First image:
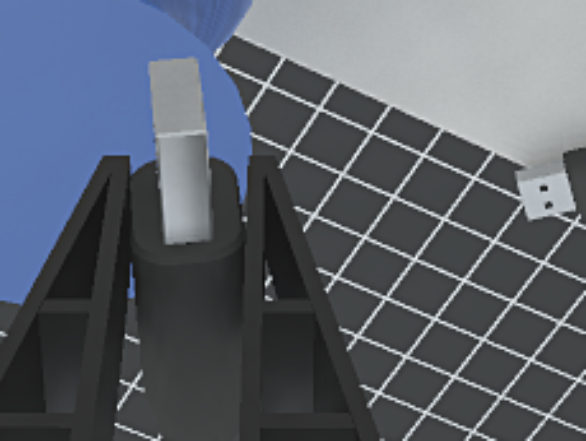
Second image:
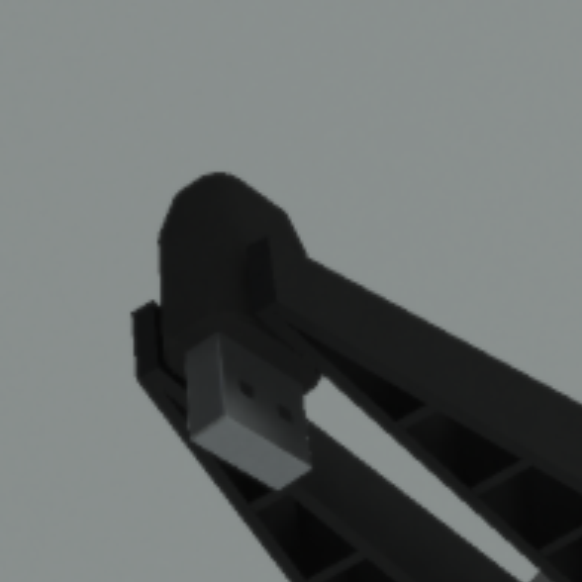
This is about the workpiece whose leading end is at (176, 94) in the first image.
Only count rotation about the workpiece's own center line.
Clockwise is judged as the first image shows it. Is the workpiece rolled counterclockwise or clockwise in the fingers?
Counterclockwise
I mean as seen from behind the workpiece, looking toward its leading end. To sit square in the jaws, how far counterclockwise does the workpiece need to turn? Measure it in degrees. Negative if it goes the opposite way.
7
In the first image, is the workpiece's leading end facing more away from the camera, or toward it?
Toward
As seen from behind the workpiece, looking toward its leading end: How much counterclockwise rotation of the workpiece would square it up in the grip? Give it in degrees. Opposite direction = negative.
7
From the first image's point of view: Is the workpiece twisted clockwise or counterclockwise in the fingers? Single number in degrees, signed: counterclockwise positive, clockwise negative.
7
